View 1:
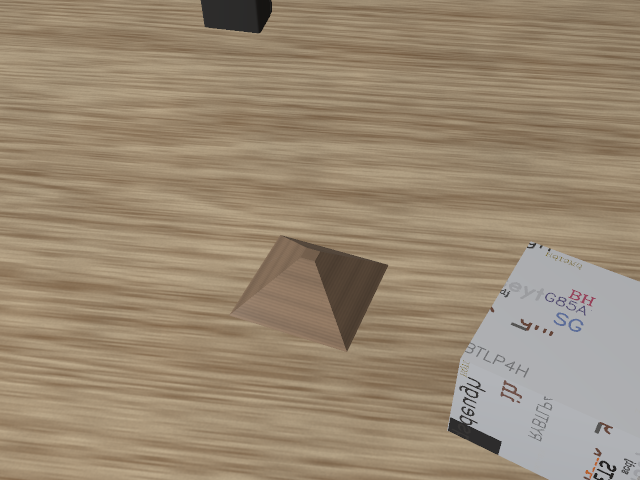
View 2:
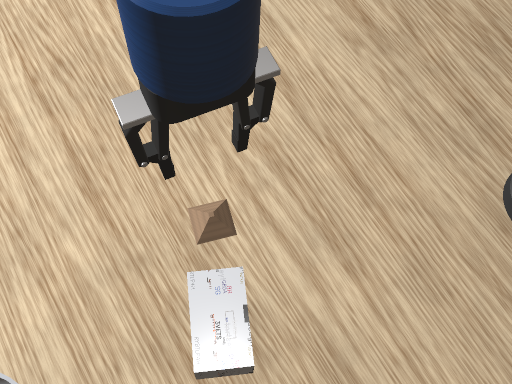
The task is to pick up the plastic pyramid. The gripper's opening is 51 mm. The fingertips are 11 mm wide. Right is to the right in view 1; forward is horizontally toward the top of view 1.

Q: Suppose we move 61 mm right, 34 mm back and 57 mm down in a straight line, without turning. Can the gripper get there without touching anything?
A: Yes.
